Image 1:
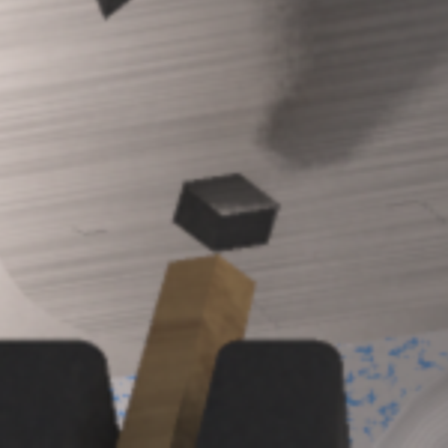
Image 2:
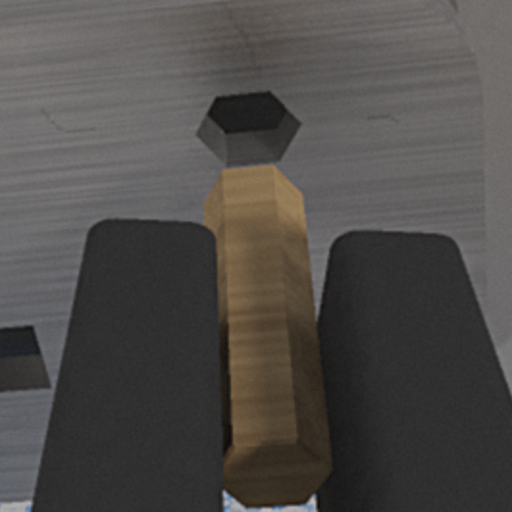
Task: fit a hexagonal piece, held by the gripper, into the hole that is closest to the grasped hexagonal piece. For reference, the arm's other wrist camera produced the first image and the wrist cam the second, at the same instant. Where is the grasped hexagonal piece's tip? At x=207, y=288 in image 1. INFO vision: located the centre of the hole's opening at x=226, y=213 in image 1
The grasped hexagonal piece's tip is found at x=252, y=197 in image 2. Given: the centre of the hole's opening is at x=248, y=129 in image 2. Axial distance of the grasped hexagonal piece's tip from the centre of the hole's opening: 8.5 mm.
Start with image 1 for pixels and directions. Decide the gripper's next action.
It's lined up and straight, so push it straight in.
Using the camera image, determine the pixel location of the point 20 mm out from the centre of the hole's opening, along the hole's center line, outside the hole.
x=179, y=403
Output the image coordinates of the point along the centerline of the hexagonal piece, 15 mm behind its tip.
x=169, y=438
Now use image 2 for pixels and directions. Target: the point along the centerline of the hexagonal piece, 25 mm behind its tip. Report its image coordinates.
x=270, y=466
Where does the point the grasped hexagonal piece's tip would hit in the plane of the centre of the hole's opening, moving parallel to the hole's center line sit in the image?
x=248, y=130
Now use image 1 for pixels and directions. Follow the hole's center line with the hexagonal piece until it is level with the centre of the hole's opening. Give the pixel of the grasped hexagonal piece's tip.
x=225, y=212
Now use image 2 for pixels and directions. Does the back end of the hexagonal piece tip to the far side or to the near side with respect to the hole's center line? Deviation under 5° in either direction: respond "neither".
neither
